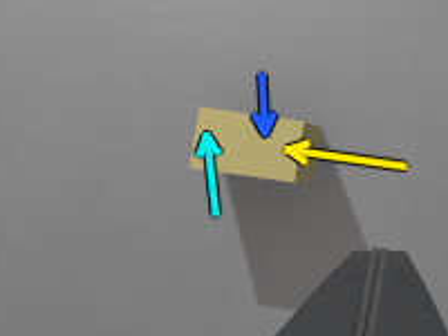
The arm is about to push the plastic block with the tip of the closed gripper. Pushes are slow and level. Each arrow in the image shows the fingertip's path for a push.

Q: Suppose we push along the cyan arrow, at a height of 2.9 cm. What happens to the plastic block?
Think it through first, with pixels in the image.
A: The push goes from (215, 213) to (206, 135).
In the image, it goes mostly up.
The center of mass is at (260, 146). Projected to the push's height, it's at (256, 145).
The push's line passes left of the center of mass.
Pushing up, left of the center of mass, turns it clockwise.
Answer: It slides, and turns clockwise by about 35° (seen from above).
